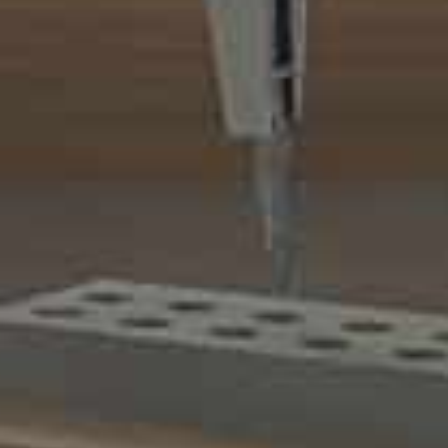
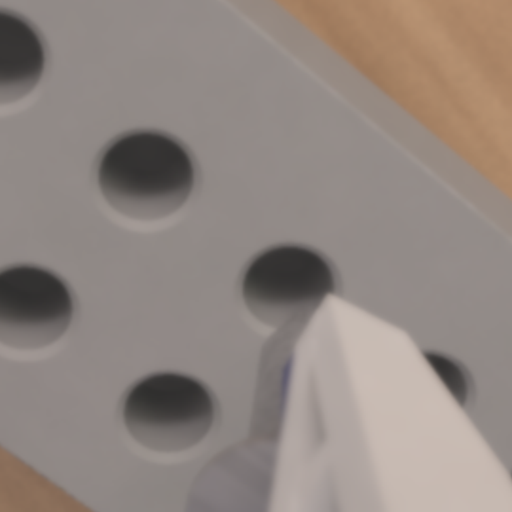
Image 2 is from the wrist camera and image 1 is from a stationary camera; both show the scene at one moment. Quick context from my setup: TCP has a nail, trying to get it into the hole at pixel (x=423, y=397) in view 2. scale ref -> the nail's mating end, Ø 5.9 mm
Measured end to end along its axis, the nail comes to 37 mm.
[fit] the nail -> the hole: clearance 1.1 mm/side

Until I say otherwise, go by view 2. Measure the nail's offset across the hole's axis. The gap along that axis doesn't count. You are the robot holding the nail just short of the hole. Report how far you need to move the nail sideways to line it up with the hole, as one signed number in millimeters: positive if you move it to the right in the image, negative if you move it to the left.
+9.3 mm
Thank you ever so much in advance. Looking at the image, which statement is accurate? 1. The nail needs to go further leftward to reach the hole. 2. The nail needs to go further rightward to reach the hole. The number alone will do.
2
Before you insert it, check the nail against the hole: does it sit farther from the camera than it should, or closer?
Closer
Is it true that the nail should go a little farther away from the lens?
Yes
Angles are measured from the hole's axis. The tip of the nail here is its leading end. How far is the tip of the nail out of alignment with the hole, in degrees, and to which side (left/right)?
5 degrees, right
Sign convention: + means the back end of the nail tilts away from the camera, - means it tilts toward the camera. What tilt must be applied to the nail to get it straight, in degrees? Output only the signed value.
+5
